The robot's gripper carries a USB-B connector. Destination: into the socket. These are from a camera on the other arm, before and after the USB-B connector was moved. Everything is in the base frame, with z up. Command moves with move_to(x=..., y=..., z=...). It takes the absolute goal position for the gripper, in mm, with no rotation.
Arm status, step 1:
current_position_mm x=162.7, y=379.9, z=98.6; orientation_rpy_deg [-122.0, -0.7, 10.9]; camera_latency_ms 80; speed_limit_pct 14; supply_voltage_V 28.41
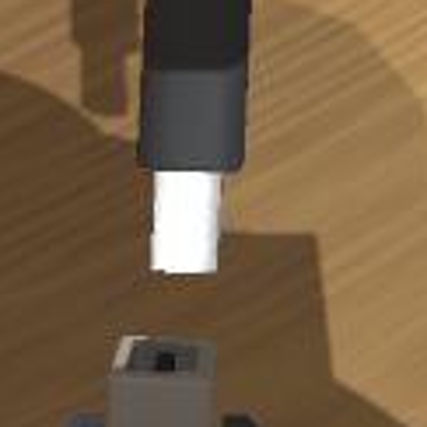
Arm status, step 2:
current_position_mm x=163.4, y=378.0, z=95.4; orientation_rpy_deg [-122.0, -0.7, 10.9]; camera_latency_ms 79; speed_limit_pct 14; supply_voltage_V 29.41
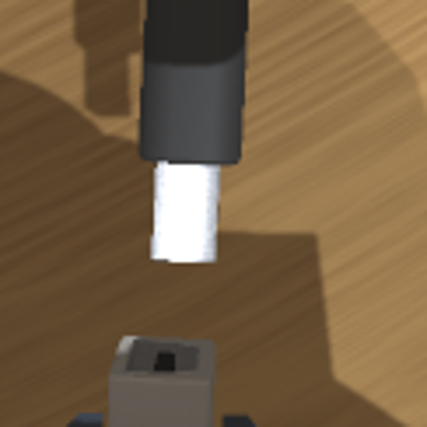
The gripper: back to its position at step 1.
move_to(x=162.7, y=379.9, z=98.6)
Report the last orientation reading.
[-122.0, -0.7, 10.9]
